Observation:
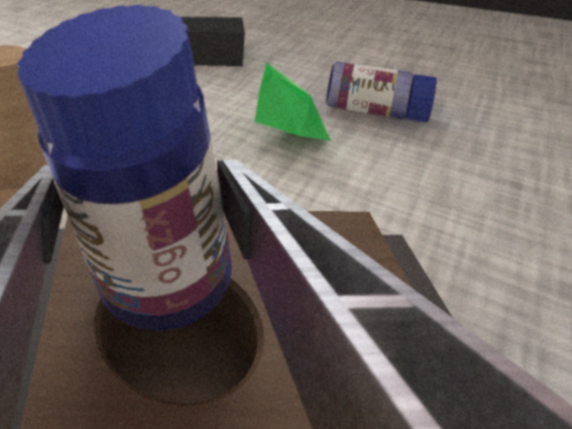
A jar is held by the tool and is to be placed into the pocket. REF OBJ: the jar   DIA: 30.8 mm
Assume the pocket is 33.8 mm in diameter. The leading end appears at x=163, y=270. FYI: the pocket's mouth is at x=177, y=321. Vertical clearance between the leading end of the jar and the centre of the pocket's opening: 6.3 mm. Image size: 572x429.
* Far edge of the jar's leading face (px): x=162, y=224
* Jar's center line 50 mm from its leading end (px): x=113, y=92
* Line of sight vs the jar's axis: 38°
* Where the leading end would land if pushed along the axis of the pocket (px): x=163, y=290
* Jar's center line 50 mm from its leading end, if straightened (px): x=162, y=70
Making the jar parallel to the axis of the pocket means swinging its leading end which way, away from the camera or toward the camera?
Toward
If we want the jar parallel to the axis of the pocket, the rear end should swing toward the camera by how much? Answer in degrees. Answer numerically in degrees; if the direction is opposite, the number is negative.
-8
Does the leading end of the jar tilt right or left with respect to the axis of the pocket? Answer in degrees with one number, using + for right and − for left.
10
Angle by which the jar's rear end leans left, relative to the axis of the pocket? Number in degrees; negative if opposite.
10
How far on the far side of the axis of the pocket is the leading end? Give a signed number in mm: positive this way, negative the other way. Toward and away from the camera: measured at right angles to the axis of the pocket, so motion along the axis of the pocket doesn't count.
8.1
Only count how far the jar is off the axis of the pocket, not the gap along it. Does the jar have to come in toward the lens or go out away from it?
in
